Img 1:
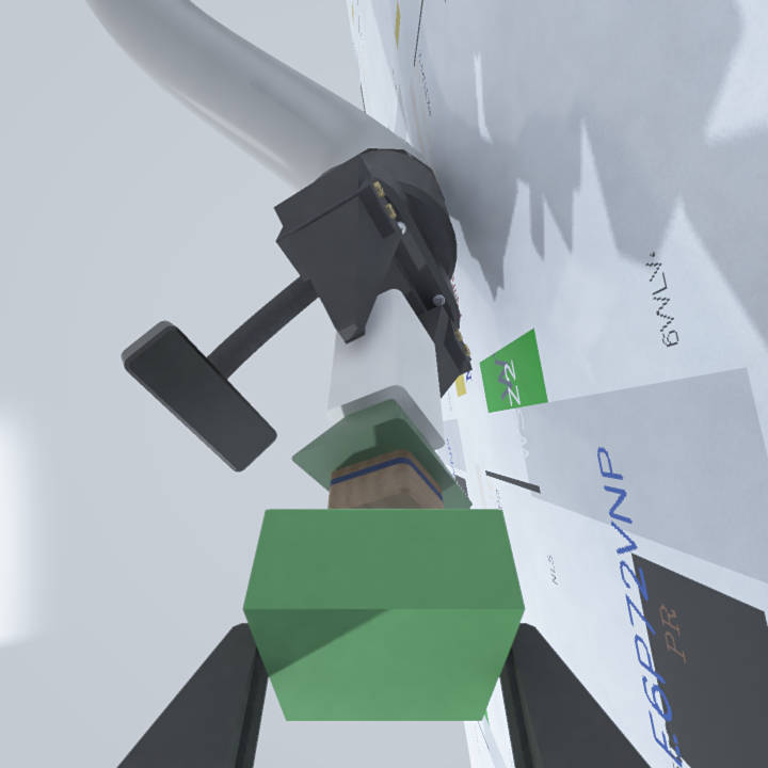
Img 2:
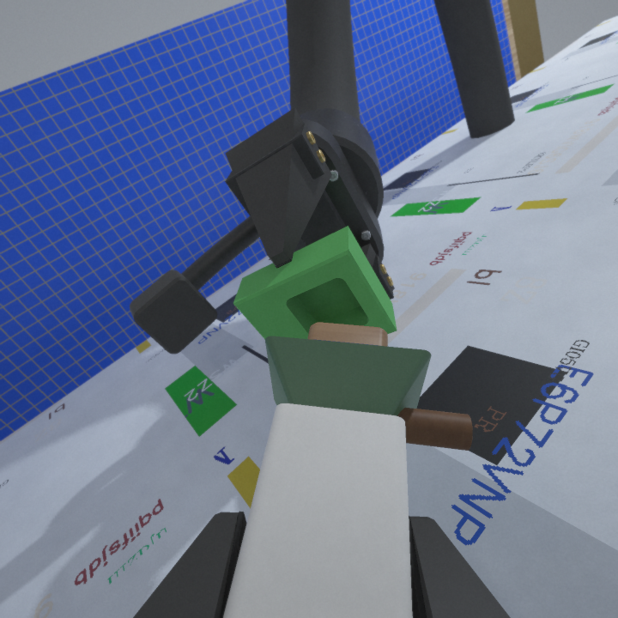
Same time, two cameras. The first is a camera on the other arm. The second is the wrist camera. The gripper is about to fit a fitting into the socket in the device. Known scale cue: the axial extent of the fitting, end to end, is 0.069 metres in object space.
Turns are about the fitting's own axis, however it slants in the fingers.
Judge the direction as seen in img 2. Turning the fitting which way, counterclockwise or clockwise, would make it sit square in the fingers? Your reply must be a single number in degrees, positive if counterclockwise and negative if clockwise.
0
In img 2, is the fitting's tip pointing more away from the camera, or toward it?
away
